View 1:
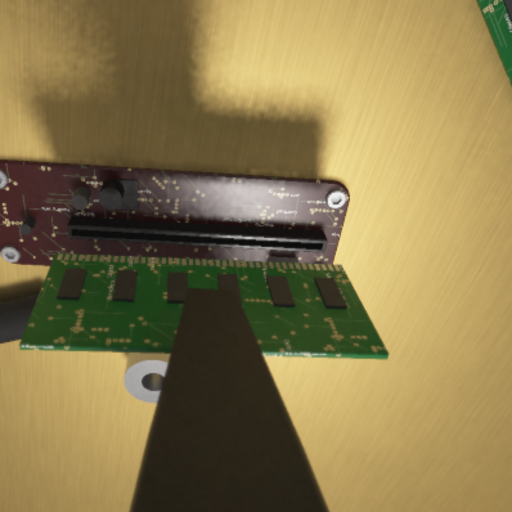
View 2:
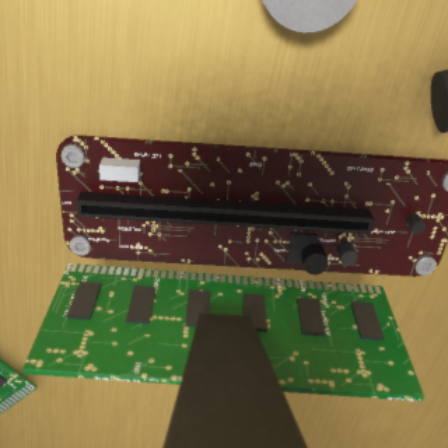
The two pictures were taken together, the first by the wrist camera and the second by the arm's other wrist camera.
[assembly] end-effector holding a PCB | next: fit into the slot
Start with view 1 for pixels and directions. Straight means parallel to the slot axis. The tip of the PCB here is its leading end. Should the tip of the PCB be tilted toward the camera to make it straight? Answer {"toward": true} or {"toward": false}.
{"toward": true}
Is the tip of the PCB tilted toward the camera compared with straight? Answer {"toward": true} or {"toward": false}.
{"toward": false}
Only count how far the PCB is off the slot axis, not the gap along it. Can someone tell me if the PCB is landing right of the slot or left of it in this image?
It's landing right of it.
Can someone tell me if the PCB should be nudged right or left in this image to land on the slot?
It should be nudged left.
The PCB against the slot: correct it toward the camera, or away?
away
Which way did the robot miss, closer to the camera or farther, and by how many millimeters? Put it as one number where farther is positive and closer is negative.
-6.1 mm
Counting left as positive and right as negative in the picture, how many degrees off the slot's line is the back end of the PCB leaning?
-2°
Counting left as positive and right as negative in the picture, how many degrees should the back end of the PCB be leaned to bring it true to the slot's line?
2°
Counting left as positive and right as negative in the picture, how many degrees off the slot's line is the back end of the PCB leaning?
-2°
